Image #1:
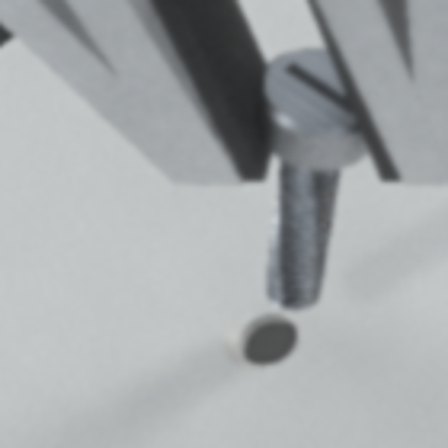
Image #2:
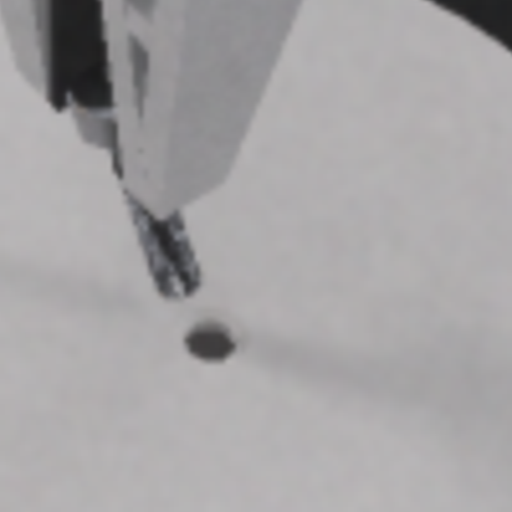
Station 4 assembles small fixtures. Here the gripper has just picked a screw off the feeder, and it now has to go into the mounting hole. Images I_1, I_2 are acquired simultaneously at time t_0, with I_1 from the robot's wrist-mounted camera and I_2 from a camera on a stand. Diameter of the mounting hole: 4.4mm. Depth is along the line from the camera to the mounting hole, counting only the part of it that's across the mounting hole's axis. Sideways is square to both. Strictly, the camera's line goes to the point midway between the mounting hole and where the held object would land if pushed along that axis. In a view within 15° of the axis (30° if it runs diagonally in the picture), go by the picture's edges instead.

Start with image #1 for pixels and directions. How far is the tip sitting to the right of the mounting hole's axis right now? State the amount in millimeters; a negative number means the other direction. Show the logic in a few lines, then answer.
Tip at (293, 290), mounting hole at (264, 334)
Gap along the axis ≈ 4.2 mm
Pushed straight in, it lands at (310, 317)
Its miss has a component of 47.2 px to the right
Scale that way ≈ 13.97 px/mm
Offset = 47.2 / 13.97 = 3.4 mm
=> 3.4
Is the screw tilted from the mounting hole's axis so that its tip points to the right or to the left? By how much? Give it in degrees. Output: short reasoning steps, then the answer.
Tip at (293, 290)
20 mm back along its center line: (318, 109)
If it were straight, that would be at (196, 136)
The difference has a component of 118.0 px to the right
At about 16.25 px/mm, that's 118.0 / 16.25 = 7.3 mm
Its tail end leans asin(7.3 / 20) = 21° that way, so its tip points to the left
=> left, 21 degrees
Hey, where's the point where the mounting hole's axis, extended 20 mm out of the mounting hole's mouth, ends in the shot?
(166, 190)
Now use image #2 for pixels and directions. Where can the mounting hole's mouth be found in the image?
(211, 334)
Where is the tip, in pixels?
(180, 285)
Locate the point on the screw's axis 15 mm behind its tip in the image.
(133, 149)
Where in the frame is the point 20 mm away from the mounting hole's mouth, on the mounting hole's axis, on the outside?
(234, 181)
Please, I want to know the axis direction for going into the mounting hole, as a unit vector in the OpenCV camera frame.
[0.00, 0.64, 0.77]
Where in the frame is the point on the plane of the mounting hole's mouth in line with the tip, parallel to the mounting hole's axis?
(175, 316)
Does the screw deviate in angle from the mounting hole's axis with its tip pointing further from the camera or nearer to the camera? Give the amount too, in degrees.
nearer, 9 degrees
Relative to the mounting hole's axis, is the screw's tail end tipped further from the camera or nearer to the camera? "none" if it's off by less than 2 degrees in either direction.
further
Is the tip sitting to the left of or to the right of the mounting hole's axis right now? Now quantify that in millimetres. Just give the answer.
left, 3.2 mm
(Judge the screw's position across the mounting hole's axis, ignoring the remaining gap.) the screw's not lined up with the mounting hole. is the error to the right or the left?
to the left
